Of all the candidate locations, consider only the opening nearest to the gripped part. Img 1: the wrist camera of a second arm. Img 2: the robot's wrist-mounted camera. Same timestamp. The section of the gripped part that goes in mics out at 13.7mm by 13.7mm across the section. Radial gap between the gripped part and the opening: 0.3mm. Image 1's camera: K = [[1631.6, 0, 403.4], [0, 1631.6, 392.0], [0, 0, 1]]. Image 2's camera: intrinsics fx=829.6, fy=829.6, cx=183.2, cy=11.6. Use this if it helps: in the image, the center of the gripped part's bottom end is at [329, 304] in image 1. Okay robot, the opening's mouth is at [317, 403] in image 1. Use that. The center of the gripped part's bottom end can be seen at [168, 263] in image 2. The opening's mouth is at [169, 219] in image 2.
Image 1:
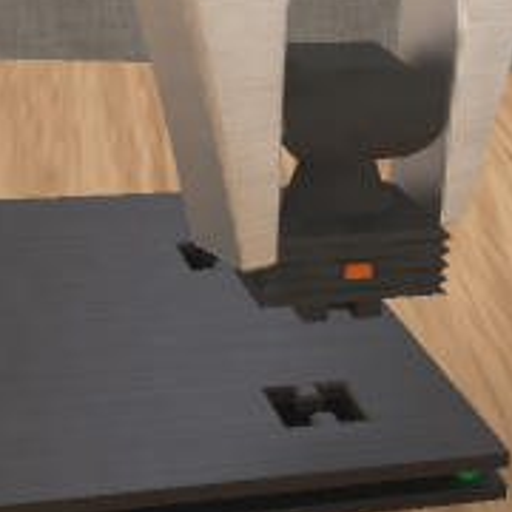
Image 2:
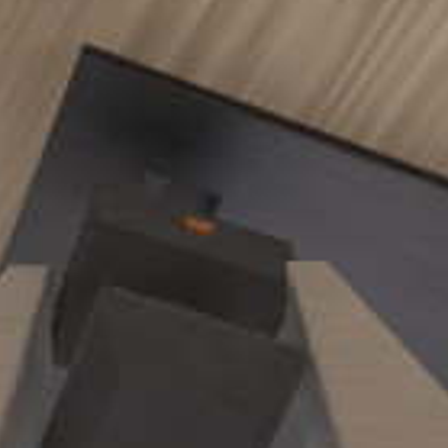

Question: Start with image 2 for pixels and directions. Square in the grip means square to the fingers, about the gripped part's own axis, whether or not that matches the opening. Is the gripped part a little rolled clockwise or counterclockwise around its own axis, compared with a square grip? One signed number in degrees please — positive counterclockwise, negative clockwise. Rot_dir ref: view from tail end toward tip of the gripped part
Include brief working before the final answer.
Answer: Across its tip, its midline runs from [131, 250] to [206, 275]
Square in the fingers, that would run from [129, 263] to [208, 262]
So it's rolled about 21° clockwise
Answer: -21
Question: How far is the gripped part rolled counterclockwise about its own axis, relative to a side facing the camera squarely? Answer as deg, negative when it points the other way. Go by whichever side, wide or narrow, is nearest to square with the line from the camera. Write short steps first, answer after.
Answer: Across its tip, its midline runs from [131, 250] to [206, 275]
Square to the camera, that would run from [129, 263] to [208, 263]
So it's rolled about 20° clockwise
Answer: -20
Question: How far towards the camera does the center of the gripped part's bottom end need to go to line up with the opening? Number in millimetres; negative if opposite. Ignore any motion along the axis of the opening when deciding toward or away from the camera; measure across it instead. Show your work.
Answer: Image 2: tip at [168, 263], opening at [169, 219]
Image 1: tip at [329, 304], opening at [317, 403]
Let g be the gap along the axis, d the offset away from image 2's camera, and s the offset to the right in image 2
s ≈ -0.1 mm
In image 2 it looks 6.9 mm out along the axis: 0.44 g + 0.9 d = 6.9
In image 1 it looks 16.5 mm out along the axis: 0.9 g + 0.34 d - 0.28 s = 16.5
Solving: g = 18.9 mm, d = -1.6 mm
Answer: -1.6
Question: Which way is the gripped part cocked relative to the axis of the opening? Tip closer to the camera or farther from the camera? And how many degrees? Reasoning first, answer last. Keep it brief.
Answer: If it were straight, the gripped part would be seen about 29° from end-on
It's seen about 29° from end-on
Its tail end leans 29 - 29 = 0°
Answer: 0 deg
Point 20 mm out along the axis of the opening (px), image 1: [322, 296]
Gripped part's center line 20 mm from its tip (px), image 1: [335, 190]
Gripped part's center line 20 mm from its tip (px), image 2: [168, 336]
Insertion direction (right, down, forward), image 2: [-0.02, -0.21, 0.98]
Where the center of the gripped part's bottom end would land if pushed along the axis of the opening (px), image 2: [168, 211]
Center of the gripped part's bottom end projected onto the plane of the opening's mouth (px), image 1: [323, 407]
